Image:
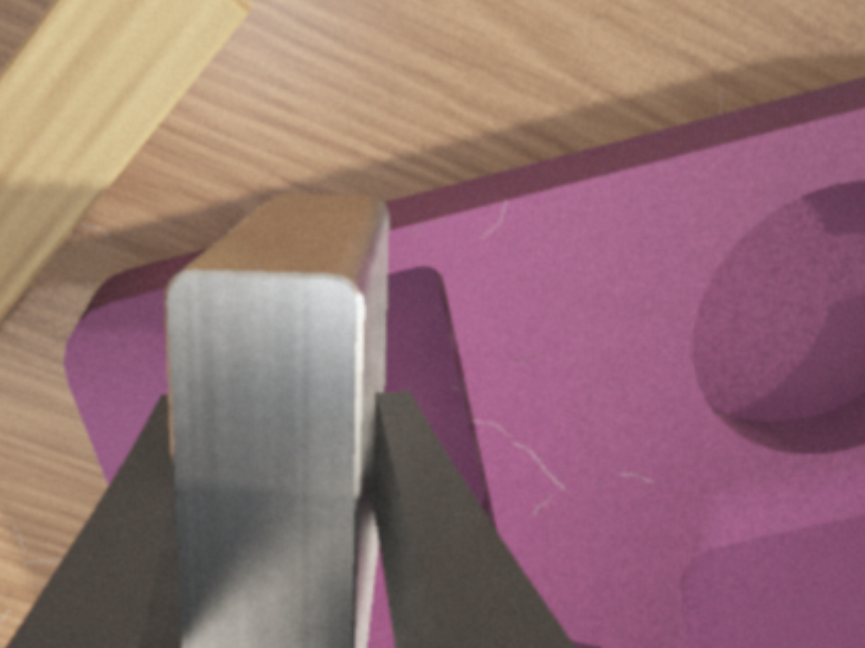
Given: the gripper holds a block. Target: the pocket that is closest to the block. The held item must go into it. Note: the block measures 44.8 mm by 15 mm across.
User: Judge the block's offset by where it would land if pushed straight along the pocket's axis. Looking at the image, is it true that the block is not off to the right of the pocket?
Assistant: Yes

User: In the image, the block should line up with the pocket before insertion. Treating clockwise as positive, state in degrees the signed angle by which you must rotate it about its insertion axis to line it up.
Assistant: -14°

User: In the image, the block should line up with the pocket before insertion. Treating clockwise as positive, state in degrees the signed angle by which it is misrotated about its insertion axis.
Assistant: +14°

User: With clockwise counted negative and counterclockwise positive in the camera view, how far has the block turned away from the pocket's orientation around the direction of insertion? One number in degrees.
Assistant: -14°

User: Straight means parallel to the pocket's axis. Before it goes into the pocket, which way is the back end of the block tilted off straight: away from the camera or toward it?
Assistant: The back end is tilted 7° toward the camera.

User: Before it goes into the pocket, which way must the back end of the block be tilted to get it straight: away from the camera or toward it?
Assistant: The back end must be tilted 7° away from the camera.

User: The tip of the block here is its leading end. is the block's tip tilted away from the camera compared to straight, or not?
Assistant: yes

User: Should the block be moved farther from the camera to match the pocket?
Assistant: Yes

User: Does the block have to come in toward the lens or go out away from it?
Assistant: out

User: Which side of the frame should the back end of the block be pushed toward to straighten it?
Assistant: Right

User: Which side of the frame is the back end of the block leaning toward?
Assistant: Left
